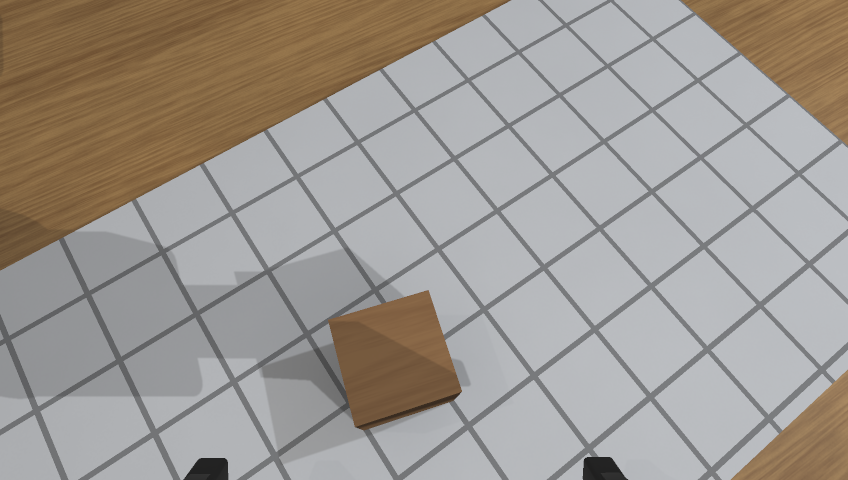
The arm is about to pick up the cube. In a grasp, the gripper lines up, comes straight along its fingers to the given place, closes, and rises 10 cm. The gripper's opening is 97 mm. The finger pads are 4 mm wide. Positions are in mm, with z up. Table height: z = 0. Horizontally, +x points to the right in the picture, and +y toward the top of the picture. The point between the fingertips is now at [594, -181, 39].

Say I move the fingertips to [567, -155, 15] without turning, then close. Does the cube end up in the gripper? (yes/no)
yes

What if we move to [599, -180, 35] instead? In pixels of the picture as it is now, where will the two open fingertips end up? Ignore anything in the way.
[249, 466] and [593, 465]

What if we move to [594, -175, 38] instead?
[232, 446] and [579, 445]
